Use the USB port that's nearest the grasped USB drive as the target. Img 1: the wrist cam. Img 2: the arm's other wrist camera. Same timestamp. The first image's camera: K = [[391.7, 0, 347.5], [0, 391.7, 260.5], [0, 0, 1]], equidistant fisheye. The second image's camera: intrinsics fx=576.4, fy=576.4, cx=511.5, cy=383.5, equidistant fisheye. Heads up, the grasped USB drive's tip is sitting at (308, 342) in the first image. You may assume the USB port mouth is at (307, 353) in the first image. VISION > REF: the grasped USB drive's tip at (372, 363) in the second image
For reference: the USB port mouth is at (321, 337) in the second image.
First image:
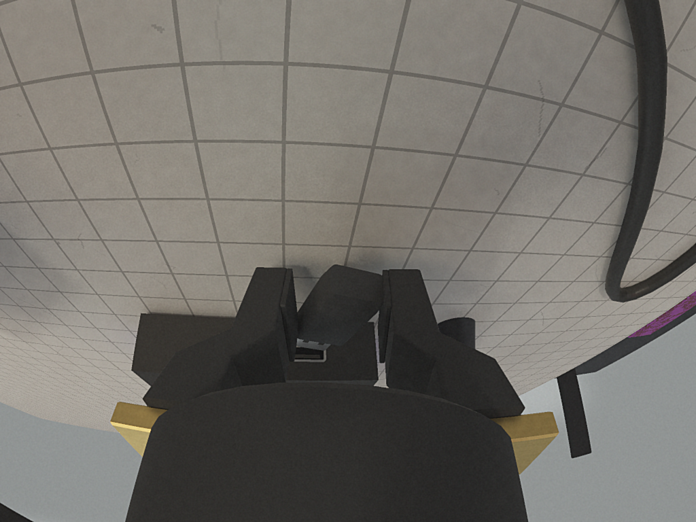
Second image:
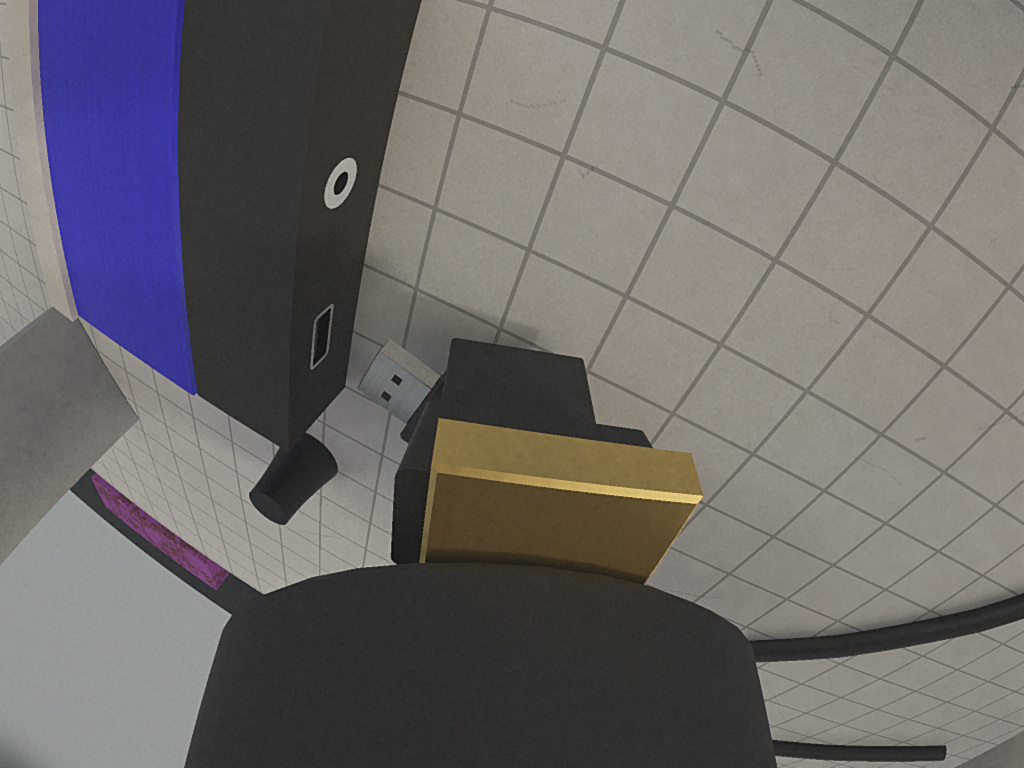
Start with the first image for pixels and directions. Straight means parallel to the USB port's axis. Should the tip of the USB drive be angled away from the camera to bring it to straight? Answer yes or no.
yes

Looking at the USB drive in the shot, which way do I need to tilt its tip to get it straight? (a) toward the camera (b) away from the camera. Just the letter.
b

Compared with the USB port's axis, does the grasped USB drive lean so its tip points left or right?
left

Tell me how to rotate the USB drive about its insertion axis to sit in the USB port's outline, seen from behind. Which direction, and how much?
Counterclockwise, 3.5 degrees

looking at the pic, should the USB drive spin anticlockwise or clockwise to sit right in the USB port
anticlockwise
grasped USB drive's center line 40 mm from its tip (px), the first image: (354, 288)
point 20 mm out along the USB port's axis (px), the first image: (310, 334)
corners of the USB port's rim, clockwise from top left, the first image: (290, 346), (323, 347), (324, 359), (290, 359)
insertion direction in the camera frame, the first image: [-0.15, 0.53, 0.84]
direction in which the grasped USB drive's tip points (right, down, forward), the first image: [-0.38, 0.52, 0.77]
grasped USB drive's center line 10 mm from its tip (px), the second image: (415, 394)
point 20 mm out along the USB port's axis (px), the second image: (409, 384)
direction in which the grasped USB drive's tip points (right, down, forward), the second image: [-0.80, -0.59, -0.12]
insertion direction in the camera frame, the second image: [-0.89, -0.45, 0.06]
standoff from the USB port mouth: 12 mm
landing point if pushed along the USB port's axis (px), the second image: (321, 336)
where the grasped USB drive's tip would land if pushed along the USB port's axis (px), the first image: (306, 353)

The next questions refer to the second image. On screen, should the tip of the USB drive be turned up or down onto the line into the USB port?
down
